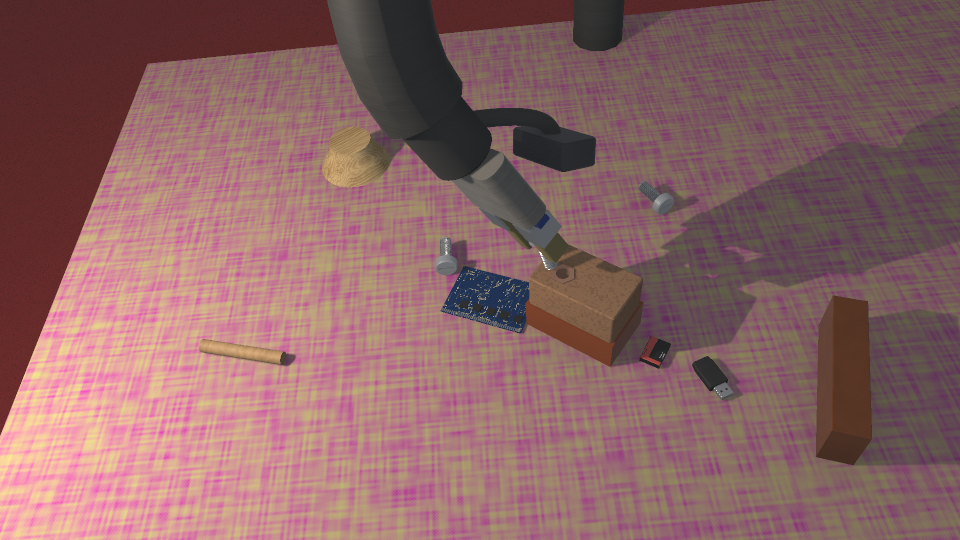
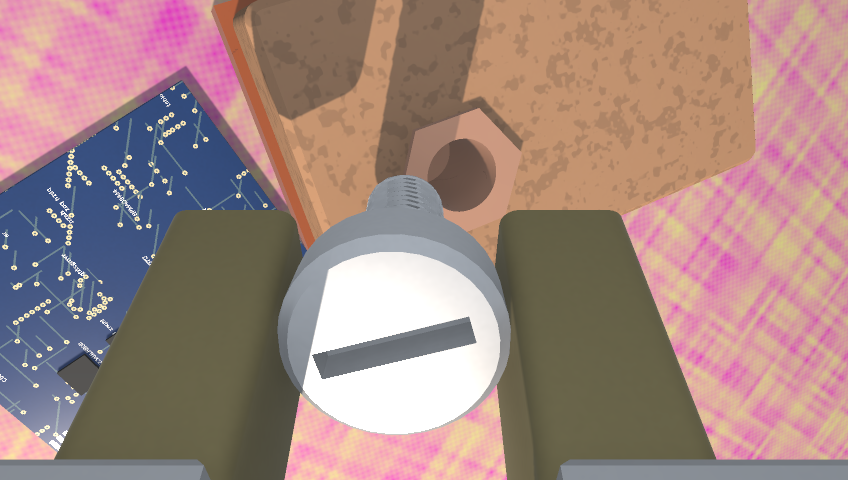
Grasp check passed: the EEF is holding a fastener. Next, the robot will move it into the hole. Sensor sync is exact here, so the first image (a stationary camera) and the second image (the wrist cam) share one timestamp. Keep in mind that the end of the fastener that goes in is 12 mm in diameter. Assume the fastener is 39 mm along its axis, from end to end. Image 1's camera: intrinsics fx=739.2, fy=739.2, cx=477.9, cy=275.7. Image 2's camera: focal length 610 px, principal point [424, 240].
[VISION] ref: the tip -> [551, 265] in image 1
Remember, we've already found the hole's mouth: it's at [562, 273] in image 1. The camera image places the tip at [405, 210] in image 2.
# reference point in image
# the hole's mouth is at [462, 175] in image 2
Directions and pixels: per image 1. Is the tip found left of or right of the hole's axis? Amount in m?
left, 0.0102 m

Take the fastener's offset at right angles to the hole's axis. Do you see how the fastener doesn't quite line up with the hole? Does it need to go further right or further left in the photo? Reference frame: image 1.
It needs to go further right.

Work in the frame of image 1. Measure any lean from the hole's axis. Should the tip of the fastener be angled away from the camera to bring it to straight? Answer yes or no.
yes

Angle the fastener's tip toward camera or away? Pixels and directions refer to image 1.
away

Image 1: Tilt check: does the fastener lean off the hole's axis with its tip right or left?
right

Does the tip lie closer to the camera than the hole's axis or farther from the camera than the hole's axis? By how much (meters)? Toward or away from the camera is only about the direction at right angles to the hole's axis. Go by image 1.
farther, 0.0057 m
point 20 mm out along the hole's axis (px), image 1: [563, 258]
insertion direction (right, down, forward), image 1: [0.08, 0.63, 0.77]
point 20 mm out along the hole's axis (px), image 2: [519, 206]
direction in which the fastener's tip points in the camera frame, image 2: [0.00, -0.39, 0.92]
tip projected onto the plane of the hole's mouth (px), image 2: [397, 203]
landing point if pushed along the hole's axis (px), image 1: [551, 268]

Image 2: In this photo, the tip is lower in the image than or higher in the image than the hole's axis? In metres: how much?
lower, 0.0037 m
